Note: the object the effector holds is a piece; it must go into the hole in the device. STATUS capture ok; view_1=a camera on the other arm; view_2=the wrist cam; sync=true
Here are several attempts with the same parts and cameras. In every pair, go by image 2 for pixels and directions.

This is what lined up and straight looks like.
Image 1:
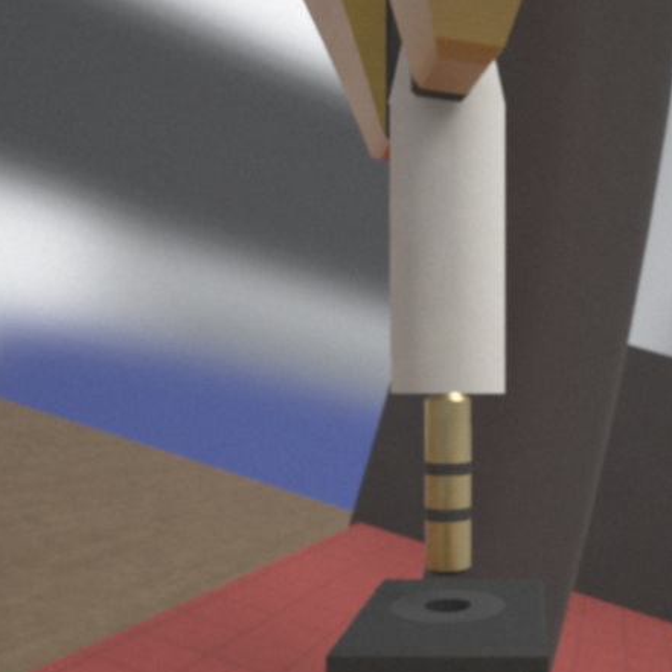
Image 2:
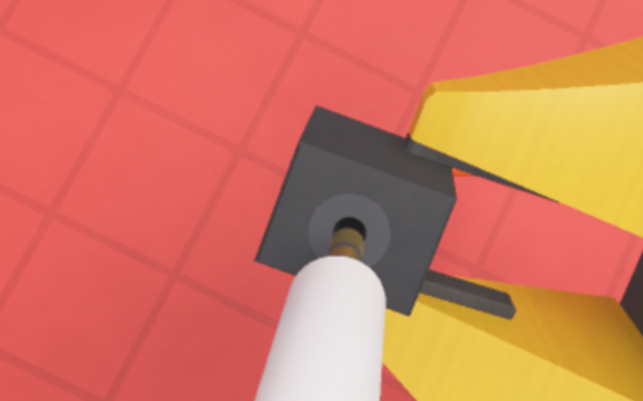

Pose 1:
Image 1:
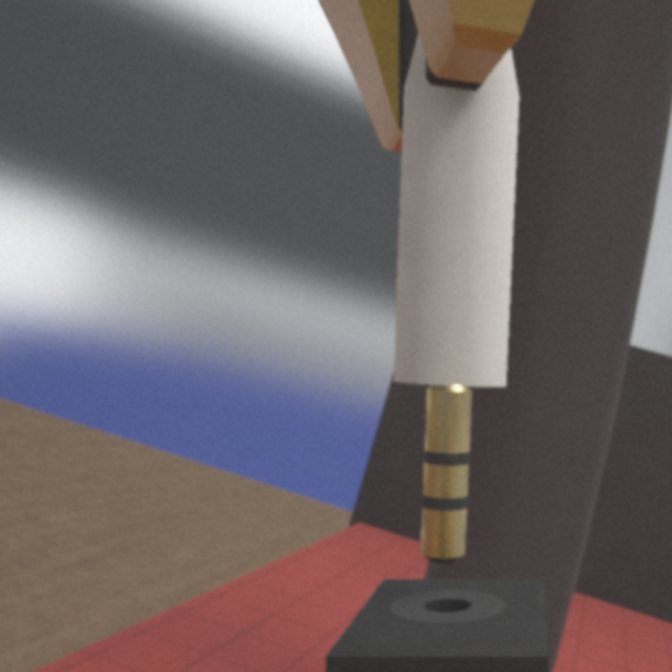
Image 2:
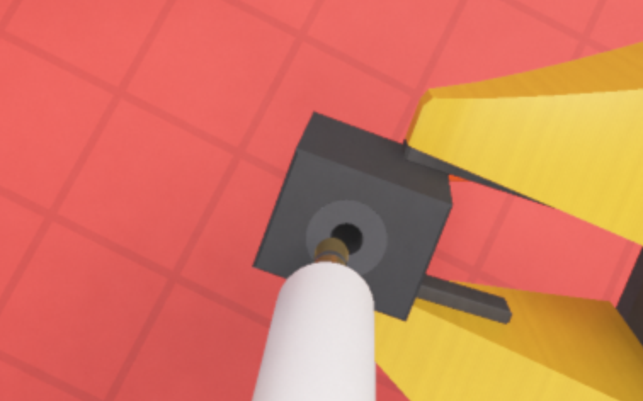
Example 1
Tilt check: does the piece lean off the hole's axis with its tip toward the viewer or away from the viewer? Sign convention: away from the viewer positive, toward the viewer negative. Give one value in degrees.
2

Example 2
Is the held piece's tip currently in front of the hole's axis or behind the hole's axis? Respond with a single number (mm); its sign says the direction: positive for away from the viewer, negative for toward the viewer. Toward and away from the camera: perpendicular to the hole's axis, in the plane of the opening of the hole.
0.4

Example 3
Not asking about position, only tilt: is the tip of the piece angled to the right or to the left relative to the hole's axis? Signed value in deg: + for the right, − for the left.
-2

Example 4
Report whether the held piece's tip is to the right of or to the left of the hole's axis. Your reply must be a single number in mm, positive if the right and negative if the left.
-1.3

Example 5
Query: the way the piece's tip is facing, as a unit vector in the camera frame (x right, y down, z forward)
[-0.05, -0.10, 0.99]

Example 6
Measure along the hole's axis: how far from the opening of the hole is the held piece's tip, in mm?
3.4 mm
